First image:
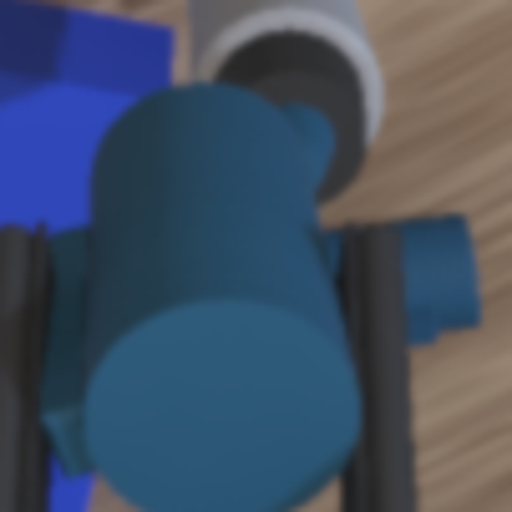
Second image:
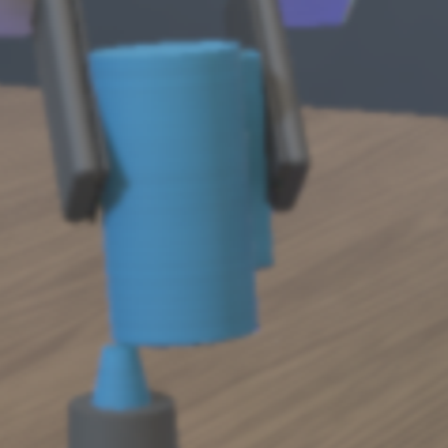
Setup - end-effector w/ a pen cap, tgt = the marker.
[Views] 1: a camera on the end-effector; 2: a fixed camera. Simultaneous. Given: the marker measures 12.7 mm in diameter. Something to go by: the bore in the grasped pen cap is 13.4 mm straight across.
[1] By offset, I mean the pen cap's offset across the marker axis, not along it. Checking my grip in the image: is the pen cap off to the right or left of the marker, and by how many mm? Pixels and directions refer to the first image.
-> Left, 7.2 mm

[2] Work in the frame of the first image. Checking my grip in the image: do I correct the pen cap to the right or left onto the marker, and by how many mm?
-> Right, 7.2 mm

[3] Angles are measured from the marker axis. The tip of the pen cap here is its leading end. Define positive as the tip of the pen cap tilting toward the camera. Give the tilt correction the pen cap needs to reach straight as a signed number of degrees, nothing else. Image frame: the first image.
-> -5

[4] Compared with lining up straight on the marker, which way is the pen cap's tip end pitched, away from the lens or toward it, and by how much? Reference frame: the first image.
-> Toward the lens, 5°

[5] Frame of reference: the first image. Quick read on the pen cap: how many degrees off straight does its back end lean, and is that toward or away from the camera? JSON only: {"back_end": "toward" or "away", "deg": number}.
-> {"back_end": "away", "deg": 5}
